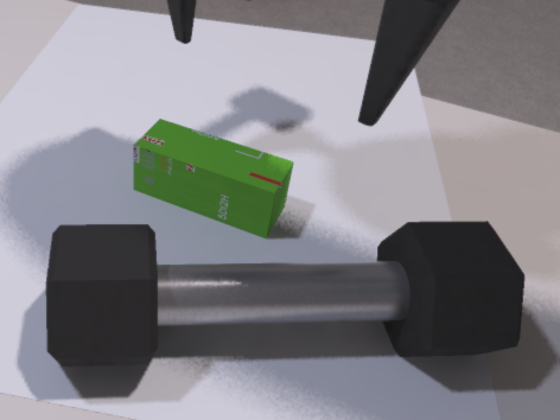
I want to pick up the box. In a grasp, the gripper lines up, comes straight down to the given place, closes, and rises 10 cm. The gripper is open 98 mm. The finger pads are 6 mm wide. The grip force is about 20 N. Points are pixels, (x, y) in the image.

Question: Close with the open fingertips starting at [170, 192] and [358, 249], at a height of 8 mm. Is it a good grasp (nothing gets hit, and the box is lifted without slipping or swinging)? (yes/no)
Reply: no
